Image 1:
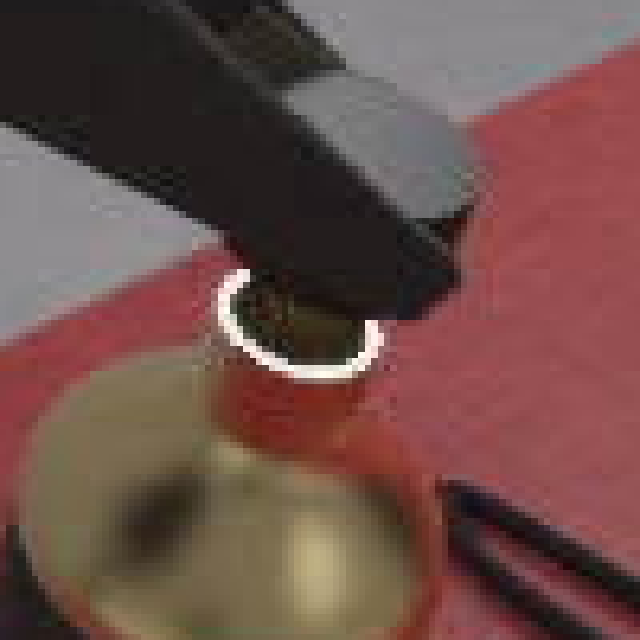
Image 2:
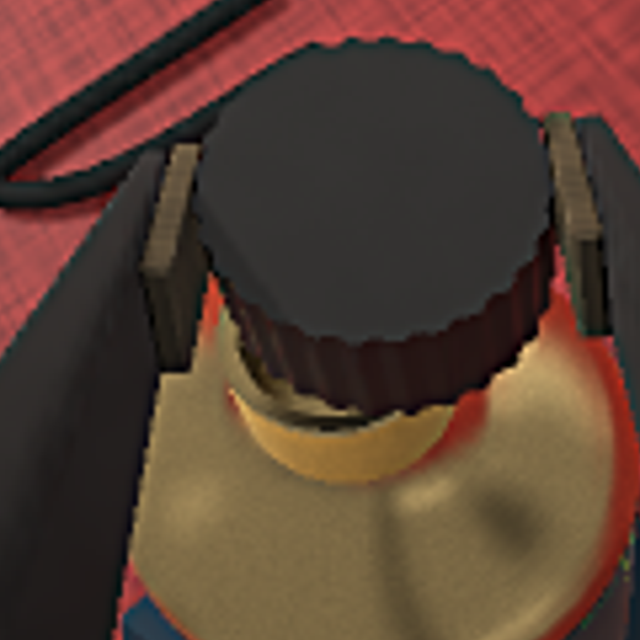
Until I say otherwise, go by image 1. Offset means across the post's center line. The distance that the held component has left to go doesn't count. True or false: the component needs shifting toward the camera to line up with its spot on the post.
False
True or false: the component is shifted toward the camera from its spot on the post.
True
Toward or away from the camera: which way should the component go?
Away from the camera
